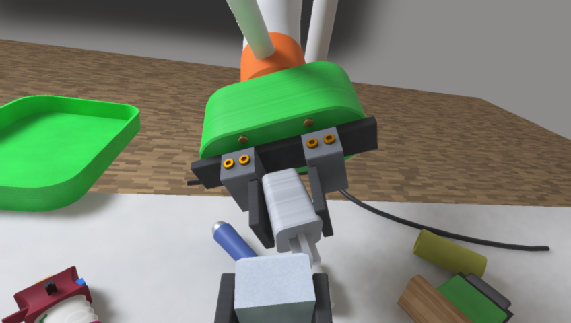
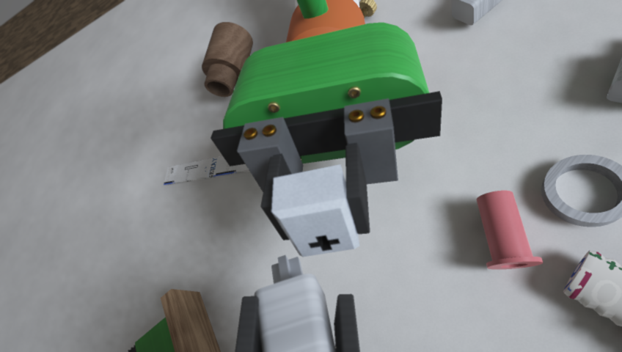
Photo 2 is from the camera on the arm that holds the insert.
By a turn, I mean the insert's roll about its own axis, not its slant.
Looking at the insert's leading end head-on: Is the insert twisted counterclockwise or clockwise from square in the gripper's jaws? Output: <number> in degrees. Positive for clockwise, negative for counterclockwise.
13.8

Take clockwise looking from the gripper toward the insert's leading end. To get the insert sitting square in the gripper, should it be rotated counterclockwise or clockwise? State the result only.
Clockwise

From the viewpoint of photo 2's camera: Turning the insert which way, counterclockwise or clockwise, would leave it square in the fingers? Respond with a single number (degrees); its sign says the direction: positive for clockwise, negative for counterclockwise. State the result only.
13.8

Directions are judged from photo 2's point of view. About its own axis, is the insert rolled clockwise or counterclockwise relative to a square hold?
Counterclockwise
